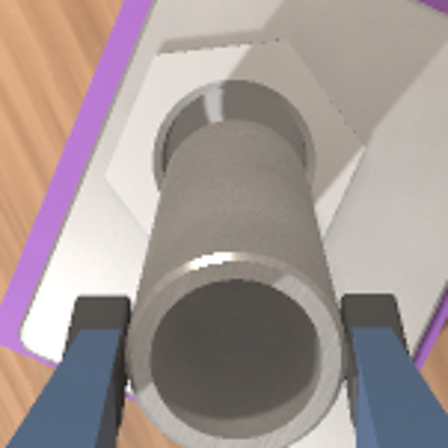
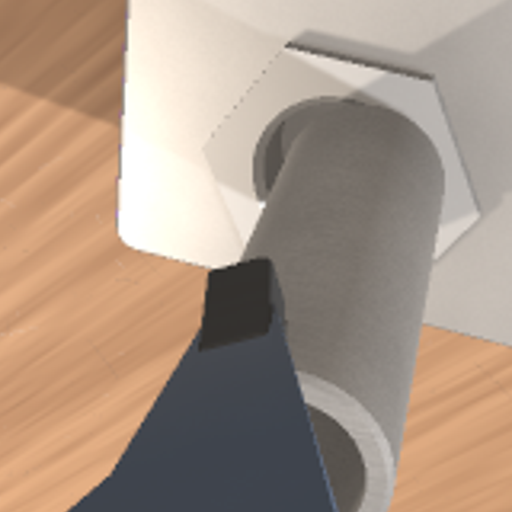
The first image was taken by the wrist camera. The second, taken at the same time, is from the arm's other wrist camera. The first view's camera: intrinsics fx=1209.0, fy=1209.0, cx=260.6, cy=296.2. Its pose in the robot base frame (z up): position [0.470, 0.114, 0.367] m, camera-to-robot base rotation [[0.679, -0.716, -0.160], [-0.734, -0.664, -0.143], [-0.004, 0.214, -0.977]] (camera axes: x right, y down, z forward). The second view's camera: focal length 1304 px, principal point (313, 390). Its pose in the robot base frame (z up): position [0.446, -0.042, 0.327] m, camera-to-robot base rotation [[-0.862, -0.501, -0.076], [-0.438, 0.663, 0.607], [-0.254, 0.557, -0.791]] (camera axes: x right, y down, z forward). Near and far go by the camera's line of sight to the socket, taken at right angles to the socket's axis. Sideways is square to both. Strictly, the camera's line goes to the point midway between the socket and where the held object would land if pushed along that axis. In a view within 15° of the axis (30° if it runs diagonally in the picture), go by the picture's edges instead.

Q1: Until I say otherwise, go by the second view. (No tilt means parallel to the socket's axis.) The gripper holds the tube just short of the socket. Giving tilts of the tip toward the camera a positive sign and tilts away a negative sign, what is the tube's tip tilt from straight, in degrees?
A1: -5°
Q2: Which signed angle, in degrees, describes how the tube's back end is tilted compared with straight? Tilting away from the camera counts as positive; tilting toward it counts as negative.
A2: -5°
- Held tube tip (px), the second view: (364, 182)
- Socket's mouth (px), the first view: (234, 162)
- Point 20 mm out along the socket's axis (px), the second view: (315, 224)
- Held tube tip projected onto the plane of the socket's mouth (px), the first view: (235, 189)
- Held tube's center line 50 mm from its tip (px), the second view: (331, 289)
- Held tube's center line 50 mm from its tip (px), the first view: (235, 252)
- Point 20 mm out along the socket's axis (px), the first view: (231, 171)
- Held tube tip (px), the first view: (235, 191)
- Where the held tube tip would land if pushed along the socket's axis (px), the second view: (366, 176)
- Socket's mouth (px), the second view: (338, 182)
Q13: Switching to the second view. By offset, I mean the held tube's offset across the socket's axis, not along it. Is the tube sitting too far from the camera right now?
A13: No
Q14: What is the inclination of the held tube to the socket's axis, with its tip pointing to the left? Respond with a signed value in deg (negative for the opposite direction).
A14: 4
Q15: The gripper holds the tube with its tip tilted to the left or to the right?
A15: The tip is tilted to the left.
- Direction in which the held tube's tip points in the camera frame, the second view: [0.15, -0.52, 0.84]
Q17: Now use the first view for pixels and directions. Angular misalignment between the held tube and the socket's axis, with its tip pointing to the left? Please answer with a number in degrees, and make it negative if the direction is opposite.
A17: 1
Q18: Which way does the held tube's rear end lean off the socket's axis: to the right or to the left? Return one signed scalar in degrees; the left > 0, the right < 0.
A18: -1
